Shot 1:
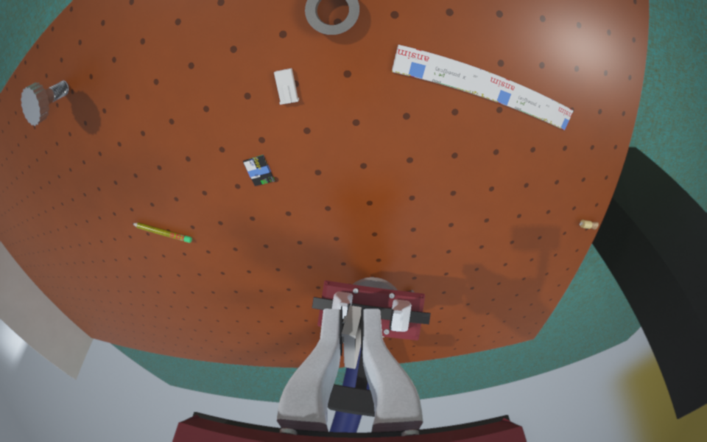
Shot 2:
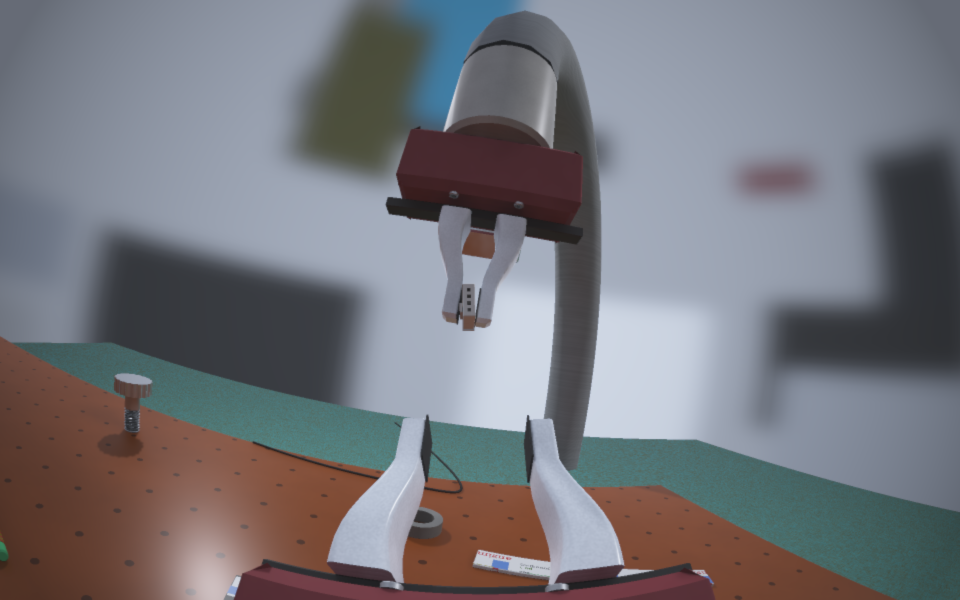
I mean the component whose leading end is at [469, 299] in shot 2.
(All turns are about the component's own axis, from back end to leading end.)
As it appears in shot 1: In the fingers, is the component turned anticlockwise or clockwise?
clockwise

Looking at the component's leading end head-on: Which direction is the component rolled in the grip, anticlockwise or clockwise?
anticlockwise

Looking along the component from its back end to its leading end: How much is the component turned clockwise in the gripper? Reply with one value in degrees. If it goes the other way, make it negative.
11

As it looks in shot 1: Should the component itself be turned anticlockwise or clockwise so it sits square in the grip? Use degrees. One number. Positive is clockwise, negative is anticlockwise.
-11
